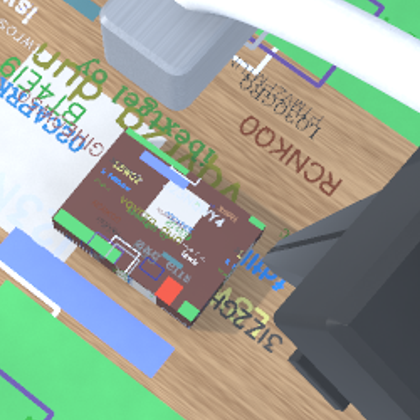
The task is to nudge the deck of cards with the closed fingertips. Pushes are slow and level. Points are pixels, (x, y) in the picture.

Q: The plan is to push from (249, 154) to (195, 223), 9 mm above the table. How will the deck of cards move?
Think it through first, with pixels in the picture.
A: In the picture, it goes mostly down.
The center of mass is at (158, 227).
The push's line passes right of the center of mass.
Pushing down, right of the center of mass, turns it clockwise.
Answer: It slides, and turns clockwise by about 20° (seen from above).
